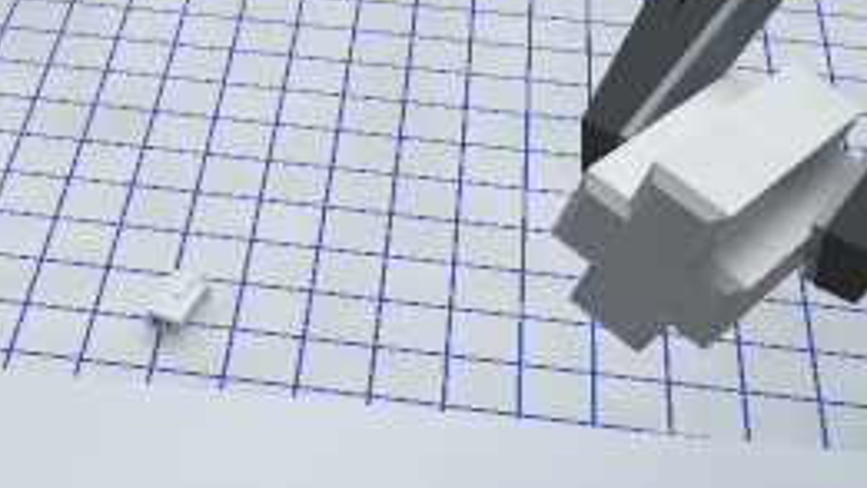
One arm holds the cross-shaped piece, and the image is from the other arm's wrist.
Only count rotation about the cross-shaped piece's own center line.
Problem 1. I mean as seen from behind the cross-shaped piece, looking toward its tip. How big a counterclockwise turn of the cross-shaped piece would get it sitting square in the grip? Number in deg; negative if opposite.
-13

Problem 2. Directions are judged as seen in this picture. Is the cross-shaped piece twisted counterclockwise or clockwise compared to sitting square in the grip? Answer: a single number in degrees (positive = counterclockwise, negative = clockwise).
-13

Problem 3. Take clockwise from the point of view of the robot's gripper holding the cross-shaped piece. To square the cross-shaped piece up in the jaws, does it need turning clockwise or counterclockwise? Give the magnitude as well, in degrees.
clockwise, 13 degrees

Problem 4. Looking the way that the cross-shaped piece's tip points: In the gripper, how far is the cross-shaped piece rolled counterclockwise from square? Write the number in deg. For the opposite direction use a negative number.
13

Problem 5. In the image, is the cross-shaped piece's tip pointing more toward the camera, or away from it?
toward
